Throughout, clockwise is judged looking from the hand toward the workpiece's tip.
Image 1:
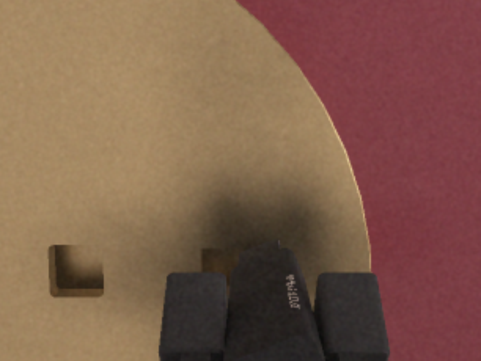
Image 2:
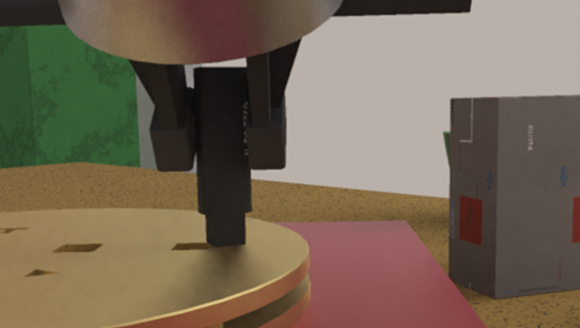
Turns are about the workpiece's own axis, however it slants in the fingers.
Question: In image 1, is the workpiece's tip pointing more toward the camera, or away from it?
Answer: away

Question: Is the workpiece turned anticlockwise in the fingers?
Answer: yes

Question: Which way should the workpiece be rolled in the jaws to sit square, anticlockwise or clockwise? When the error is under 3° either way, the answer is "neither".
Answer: clockwise
